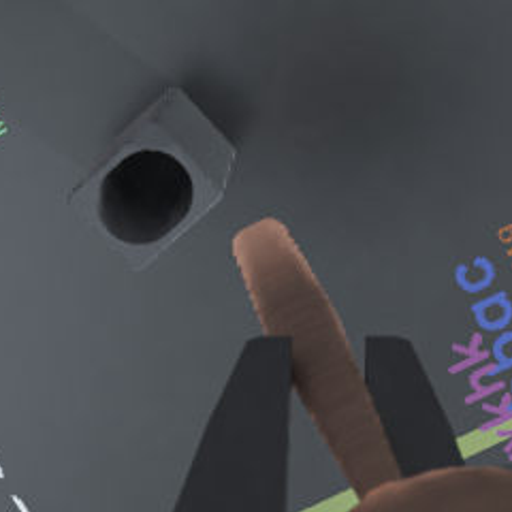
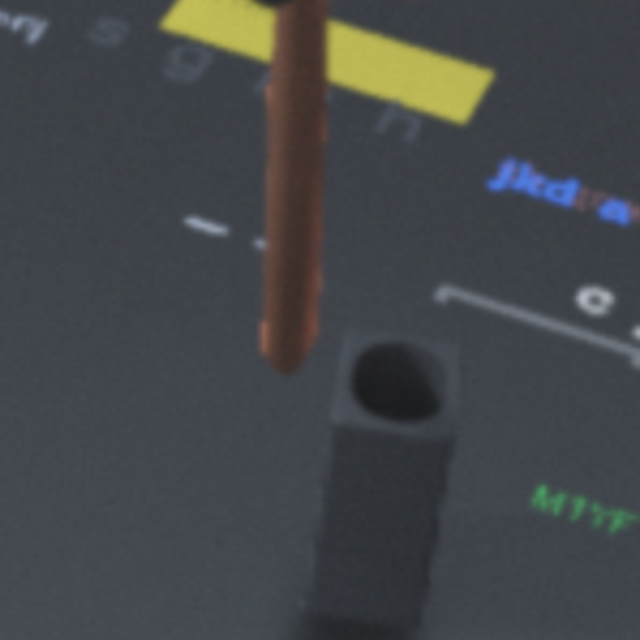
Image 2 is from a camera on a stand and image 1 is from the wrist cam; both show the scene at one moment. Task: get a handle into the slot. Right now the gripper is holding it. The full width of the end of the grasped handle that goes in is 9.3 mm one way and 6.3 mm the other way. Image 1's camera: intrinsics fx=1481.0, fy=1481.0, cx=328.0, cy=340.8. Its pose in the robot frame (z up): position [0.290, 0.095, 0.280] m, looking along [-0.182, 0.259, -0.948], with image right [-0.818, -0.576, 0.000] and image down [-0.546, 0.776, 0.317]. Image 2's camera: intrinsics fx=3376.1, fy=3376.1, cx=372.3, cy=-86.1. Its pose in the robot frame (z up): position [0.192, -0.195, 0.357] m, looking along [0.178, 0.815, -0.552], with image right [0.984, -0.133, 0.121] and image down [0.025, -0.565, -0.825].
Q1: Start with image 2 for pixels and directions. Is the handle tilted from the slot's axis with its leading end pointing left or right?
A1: right
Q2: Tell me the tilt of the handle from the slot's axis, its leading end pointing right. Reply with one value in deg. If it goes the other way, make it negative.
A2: 4
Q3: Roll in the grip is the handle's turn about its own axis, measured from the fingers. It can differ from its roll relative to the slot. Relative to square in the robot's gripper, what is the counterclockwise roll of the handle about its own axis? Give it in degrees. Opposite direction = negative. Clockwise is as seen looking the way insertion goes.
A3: 26
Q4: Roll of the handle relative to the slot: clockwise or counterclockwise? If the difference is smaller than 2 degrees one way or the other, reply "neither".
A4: clockwise
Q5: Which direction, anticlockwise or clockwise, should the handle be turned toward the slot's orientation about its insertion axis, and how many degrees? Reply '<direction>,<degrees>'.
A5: anticlockwise,16
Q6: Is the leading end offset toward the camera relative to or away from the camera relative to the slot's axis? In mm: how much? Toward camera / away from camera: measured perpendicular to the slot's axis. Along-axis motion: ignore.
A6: toward, 12.0 mm
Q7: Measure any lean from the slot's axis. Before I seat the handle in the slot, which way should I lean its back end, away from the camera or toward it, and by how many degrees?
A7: Away from the camera, by 8 degrees.
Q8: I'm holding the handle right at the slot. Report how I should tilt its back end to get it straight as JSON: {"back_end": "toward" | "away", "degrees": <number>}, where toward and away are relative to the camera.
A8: {"back_end": "away", "degrees": 8}
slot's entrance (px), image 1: (144, 197)
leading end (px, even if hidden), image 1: (258, 236)
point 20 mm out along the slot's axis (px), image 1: (129, 226)
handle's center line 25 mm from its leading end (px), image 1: (275, 272)
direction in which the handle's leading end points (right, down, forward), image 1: [-0.15, -0.28, 0.95]
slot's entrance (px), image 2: (400, 381)
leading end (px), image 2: (289, 360)
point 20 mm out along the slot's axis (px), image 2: (418, 274)
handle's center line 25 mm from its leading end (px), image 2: (293, 234)
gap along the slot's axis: 11.3 mm
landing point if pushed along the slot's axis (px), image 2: (280, 420)
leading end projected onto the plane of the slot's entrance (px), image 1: (261, 220)
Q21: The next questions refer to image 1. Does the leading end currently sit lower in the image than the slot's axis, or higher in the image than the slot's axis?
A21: lower
